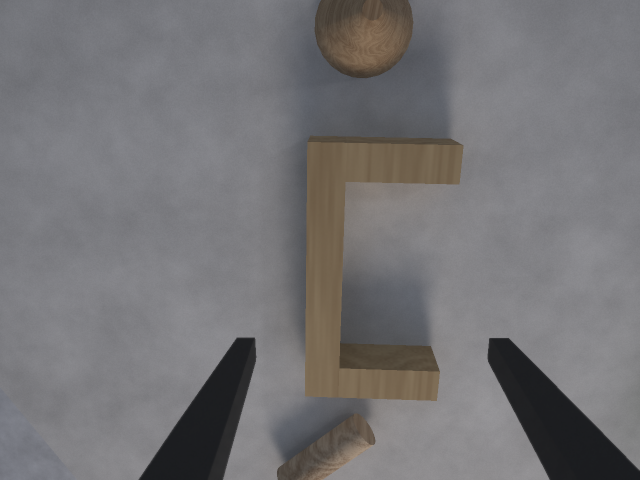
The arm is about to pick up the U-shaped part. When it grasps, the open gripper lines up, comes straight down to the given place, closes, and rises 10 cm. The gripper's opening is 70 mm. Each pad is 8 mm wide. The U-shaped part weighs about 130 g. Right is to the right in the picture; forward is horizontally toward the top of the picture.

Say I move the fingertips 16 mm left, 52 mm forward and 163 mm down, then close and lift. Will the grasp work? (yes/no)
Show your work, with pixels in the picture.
Open fingertips: (267, 124) and (388, 123)
Their height above the table: 21 mm
Way in: clear.
Between the pads: nothing. They close 5 mm to the side of it.
Answer: no

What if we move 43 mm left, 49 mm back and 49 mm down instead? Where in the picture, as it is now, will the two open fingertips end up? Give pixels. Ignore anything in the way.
(177, 389) and (341, 390)

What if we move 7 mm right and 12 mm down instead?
(283, 329) and (500, 329)

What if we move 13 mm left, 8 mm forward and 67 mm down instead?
(247, 250) and (412, 250)

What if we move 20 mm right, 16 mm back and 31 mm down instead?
(322, 343) and (513, 344)
